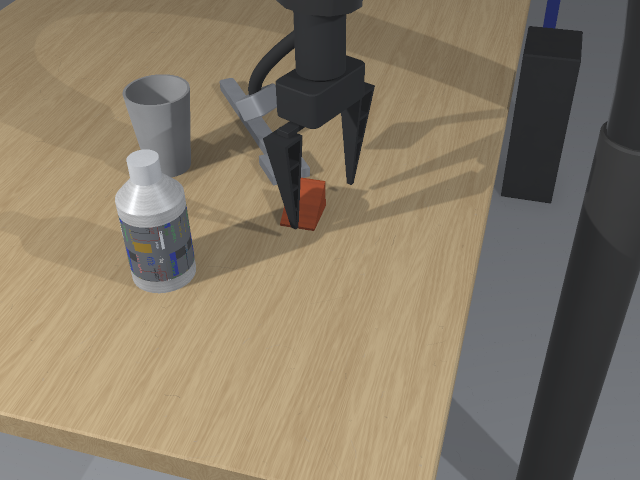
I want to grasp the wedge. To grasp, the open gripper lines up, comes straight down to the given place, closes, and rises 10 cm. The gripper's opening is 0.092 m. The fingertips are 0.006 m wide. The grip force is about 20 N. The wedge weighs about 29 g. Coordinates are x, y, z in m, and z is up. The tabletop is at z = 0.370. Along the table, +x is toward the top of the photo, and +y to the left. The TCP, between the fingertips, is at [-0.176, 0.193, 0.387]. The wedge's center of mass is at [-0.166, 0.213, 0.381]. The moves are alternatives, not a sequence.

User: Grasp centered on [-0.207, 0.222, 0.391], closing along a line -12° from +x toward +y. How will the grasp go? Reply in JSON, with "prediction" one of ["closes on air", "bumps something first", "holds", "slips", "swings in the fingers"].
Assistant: {"prediction": "bumps something first"}

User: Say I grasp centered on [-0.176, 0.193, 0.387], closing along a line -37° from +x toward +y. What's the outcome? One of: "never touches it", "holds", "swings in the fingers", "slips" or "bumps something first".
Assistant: slips

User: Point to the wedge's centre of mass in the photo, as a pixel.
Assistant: [304, 203]

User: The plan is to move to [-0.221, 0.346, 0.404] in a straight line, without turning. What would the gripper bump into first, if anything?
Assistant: The wedge

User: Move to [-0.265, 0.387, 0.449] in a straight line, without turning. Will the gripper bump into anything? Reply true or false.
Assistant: true
